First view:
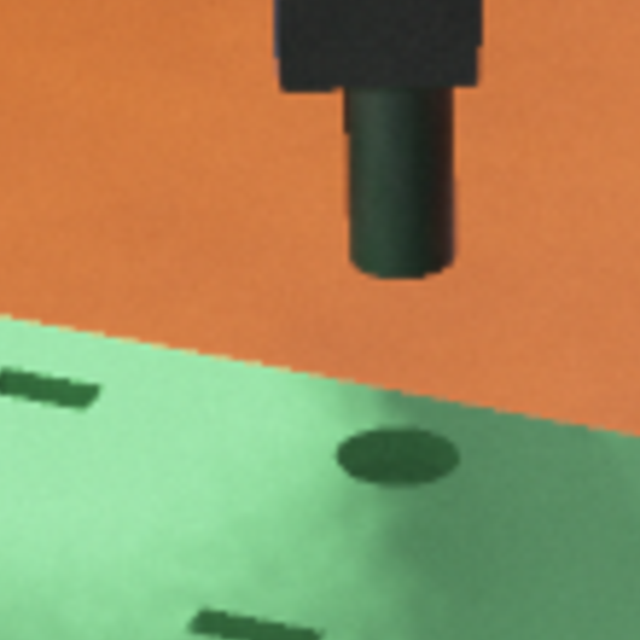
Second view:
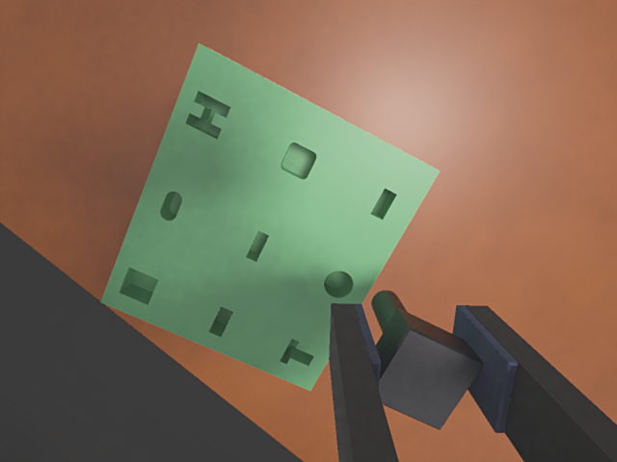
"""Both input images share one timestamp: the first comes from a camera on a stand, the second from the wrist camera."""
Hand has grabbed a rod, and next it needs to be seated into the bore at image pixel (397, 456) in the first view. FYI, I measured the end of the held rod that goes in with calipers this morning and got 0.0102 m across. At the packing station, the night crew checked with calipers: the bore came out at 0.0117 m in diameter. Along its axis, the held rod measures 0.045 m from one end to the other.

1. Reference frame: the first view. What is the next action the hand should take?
Tilt the rod's rear end 3 degrees to the right, pivoting on its tip. Shift the rod 16 mm nearer to the camera. Then guide it straight in.
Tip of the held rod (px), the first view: (402, 255)
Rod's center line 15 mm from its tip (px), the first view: (398, 111)
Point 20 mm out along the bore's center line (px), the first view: (402, 263)
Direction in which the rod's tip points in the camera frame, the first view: [0.08, 0.82, 0.57]
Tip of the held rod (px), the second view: (385, 303)
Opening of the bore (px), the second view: (338, 284)
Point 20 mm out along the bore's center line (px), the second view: (343, 307)
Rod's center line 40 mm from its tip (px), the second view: (418, 368)
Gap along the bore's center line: 13 mm
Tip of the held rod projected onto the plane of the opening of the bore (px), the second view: (378, 288)
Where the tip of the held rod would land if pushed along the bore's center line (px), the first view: (400, 377)
